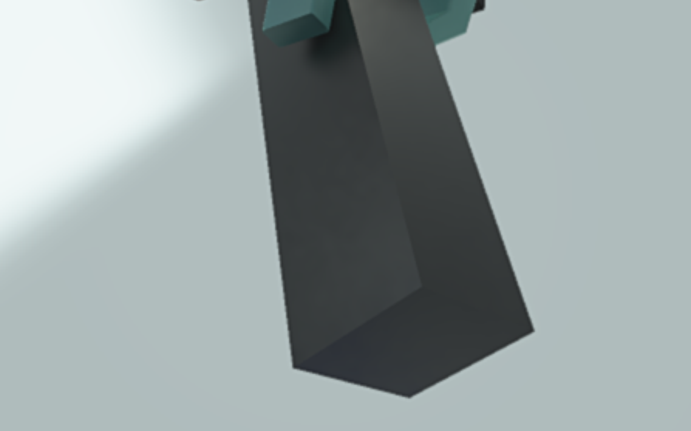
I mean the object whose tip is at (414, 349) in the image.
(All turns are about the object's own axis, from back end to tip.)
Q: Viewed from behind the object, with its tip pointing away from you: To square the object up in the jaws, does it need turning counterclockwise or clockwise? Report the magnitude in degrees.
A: Counterclockwise, 12.1°
